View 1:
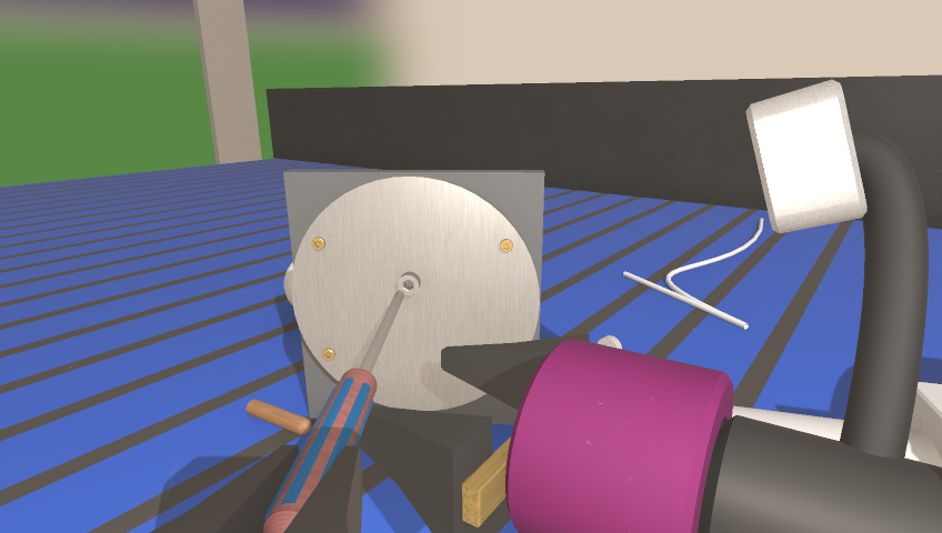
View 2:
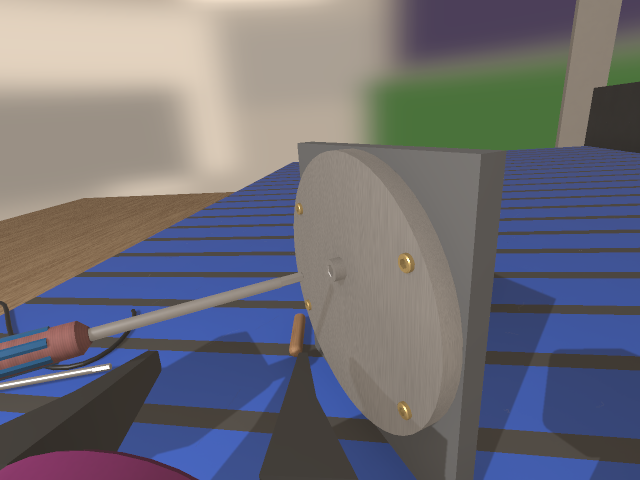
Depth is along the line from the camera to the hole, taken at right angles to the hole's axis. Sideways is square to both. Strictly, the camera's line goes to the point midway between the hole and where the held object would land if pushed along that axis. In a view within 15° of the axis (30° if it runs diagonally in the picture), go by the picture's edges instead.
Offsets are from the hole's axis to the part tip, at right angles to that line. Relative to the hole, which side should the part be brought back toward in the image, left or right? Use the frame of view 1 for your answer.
Right
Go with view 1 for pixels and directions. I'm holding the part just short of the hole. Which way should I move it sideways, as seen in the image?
Right.
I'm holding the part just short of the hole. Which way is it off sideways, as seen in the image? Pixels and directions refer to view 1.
Left.
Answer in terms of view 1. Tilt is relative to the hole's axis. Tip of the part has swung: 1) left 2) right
1
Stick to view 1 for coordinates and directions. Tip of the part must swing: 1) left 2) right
2
